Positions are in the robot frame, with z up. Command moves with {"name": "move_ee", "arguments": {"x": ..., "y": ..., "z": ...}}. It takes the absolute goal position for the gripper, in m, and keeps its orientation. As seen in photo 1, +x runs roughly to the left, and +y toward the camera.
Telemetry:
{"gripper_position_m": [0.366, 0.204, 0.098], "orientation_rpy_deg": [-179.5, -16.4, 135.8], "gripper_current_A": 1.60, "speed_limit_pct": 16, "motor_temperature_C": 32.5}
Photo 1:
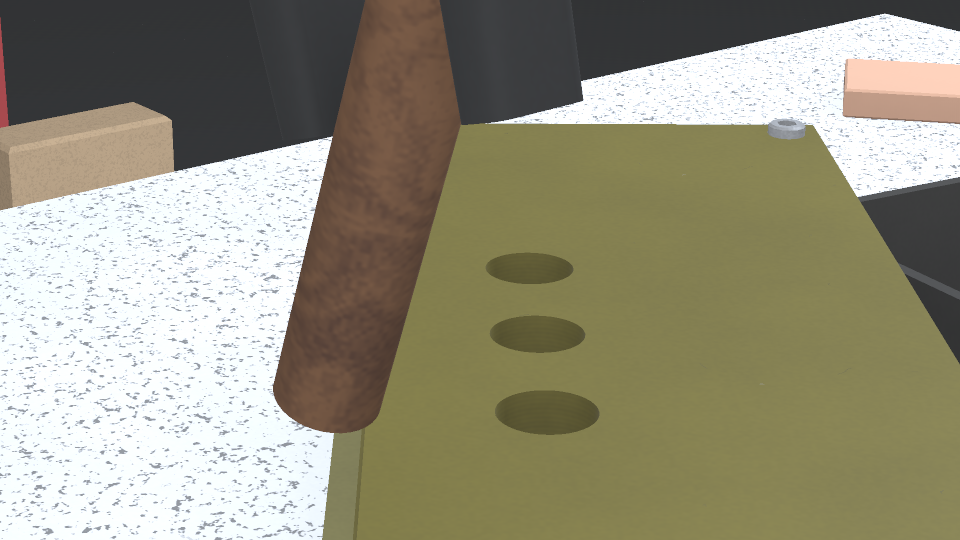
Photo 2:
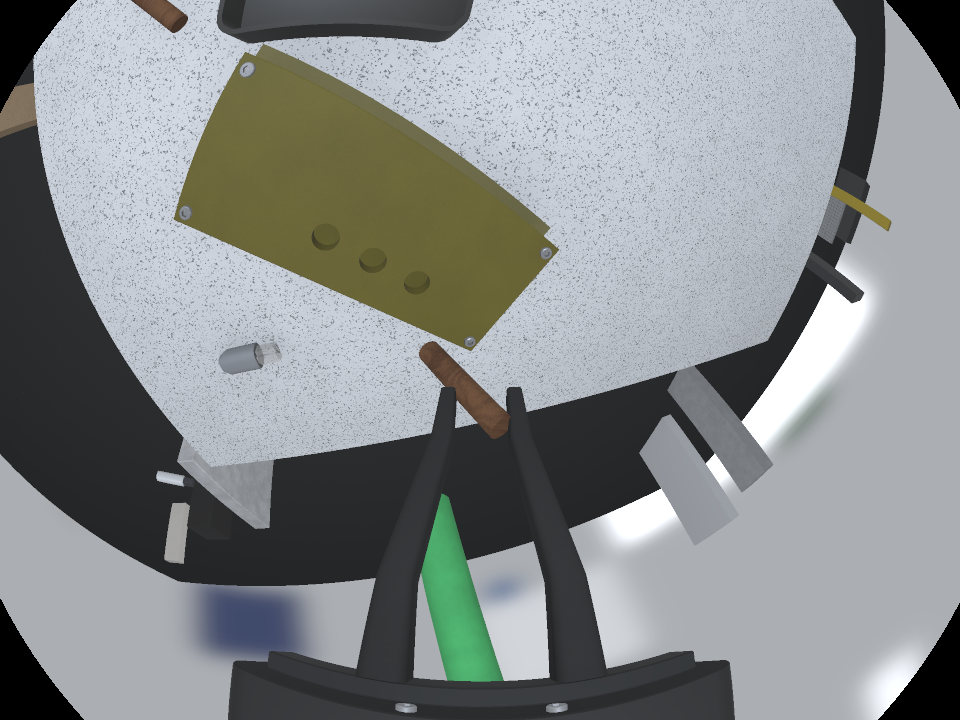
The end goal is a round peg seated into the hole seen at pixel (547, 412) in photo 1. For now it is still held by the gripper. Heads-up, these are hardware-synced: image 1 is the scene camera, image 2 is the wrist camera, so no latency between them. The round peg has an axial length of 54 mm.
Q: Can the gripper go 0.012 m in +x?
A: {"name": "move_ee", "arguments": {"x": 0.378, "y": 0.204, "z": 0.098}}
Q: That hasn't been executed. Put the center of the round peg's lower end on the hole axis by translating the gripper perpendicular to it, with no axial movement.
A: {"name": "move_ee", "arguments": {"x": 0.345, "y": 0.182, "z": 0.098}}
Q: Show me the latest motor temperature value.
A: 32.5 C
